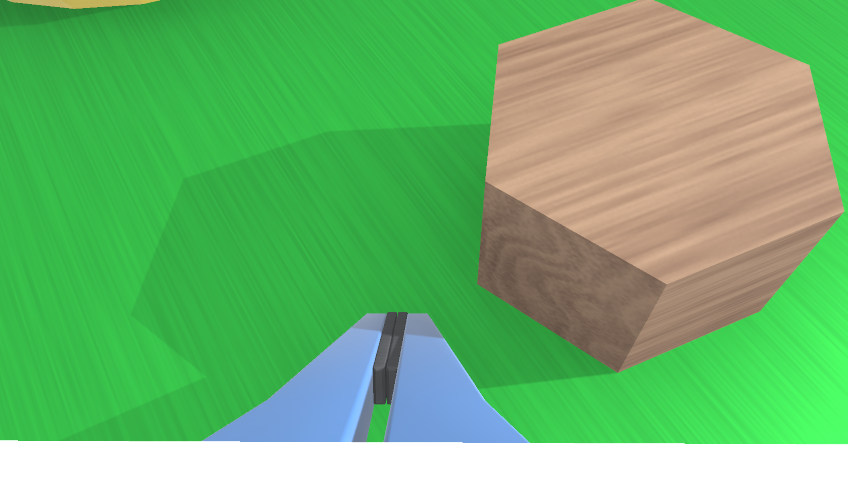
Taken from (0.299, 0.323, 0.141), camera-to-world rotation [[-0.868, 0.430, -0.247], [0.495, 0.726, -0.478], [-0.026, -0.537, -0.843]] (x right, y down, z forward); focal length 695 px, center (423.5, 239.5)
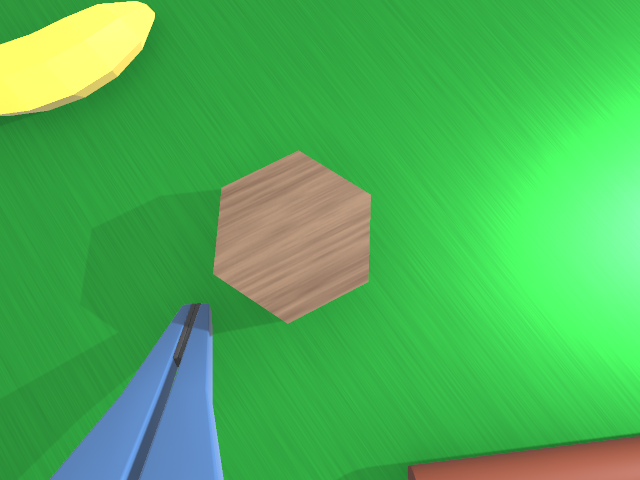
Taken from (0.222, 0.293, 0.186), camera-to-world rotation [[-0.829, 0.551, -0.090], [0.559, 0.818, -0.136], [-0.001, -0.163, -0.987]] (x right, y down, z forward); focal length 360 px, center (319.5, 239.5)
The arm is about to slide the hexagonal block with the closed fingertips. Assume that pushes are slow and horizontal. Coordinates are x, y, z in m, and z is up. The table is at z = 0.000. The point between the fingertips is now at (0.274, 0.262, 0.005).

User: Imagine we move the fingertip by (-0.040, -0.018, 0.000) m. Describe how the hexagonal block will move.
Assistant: It slides, and turns clockwise by about 20° (seen from above).

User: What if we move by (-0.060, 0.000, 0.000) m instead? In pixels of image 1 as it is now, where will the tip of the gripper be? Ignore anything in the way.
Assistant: (619, 210)

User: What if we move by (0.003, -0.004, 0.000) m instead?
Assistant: (377, 319)

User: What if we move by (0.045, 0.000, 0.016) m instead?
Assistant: (175, 401)

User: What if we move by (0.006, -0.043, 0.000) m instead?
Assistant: (292, 199)

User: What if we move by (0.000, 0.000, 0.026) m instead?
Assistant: (389, 264)
